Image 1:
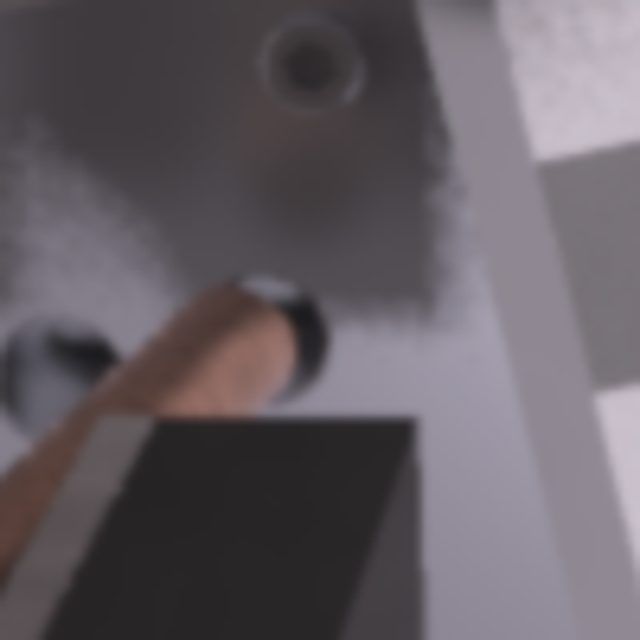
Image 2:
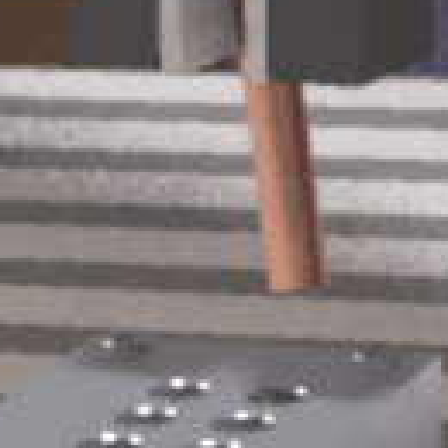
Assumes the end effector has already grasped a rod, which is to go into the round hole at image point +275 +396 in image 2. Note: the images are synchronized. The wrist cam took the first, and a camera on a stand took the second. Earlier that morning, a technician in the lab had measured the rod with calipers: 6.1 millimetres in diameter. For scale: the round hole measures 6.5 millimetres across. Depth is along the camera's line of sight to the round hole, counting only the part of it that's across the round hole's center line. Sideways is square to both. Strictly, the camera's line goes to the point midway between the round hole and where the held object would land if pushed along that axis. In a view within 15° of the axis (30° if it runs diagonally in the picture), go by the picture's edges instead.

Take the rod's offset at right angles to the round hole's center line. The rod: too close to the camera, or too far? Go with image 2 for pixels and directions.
Too far
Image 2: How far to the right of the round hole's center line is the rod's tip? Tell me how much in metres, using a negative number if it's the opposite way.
0.0026
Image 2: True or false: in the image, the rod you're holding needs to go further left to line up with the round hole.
True
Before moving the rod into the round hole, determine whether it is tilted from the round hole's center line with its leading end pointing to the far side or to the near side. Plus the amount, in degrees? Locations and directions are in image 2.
near side, 6°
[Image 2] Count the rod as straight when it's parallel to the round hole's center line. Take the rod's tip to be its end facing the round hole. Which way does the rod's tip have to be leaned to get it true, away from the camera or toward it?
Away
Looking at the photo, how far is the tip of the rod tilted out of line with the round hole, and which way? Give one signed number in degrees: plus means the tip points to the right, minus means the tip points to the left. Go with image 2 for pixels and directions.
7°
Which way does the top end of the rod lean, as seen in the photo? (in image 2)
Left
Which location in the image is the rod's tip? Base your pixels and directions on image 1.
(231, 347)
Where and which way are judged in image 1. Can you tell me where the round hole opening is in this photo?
(262, 341)
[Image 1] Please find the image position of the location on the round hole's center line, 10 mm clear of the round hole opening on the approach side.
(225, 418)
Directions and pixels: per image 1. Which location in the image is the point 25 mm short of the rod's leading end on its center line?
(27, 550)
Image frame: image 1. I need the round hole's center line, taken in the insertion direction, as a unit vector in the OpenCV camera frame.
[-0.01, -0.25, 0.97]
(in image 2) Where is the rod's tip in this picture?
(299, 285)
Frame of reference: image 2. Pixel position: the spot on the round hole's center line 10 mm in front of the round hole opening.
(274, 302)
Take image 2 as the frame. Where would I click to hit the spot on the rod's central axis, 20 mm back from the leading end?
(274, 93)
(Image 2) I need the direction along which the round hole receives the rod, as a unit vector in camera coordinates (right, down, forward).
[0.07, 0.93, 0.35]
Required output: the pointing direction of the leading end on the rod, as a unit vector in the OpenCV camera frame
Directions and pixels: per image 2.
[0.16, 0.96, 0.24]
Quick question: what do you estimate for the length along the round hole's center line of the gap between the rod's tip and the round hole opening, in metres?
0.0109 m
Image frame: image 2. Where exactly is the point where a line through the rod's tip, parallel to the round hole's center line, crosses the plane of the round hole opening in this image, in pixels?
(300, 387)
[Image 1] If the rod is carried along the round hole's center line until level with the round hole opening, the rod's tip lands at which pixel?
(271, 266)
